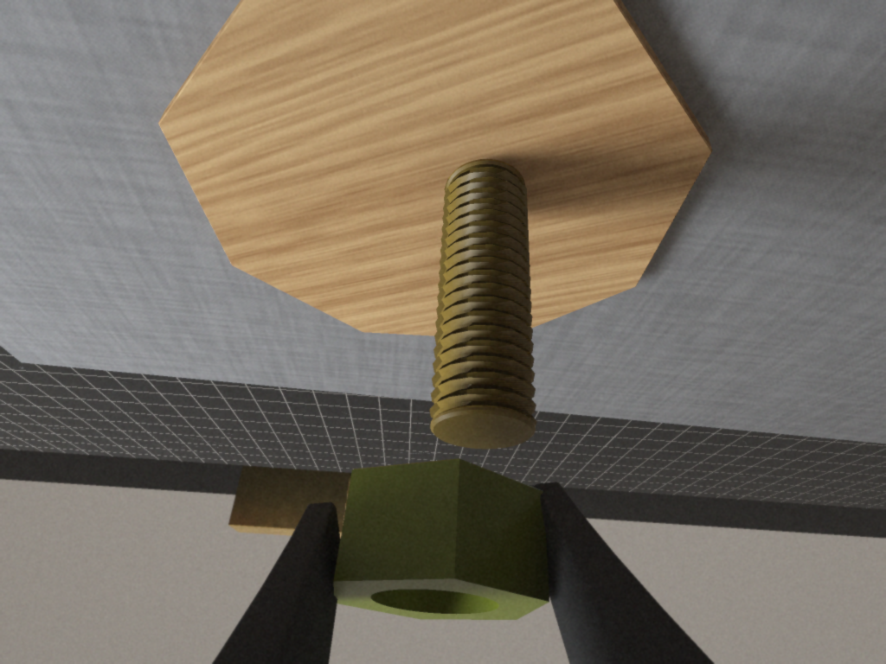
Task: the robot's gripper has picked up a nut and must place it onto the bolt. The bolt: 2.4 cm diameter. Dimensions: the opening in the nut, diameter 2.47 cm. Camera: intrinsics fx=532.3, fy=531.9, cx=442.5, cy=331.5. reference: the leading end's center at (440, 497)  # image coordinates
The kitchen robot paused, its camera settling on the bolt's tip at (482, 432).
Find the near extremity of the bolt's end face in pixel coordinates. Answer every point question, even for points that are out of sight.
(484, 413)
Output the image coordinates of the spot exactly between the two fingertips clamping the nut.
(436, 521)
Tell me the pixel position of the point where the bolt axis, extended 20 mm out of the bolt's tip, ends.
(481, 528)
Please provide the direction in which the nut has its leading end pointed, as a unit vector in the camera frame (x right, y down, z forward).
[0.06, -0.80, 0.59]
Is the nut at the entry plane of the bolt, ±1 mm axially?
no
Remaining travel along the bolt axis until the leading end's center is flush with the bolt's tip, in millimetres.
13 mm
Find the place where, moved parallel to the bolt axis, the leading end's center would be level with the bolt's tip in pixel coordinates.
(444, 438)
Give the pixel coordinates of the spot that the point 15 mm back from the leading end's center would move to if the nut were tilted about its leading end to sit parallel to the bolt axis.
(437, 573)
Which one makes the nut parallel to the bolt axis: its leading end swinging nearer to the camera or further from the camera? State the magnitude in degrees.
5° nearer
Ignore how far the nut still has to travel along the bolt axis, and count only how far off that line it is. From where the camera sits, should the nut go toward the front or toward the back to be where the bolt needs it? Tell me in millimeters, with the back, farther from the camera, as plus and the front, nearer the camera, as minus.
-5 mm
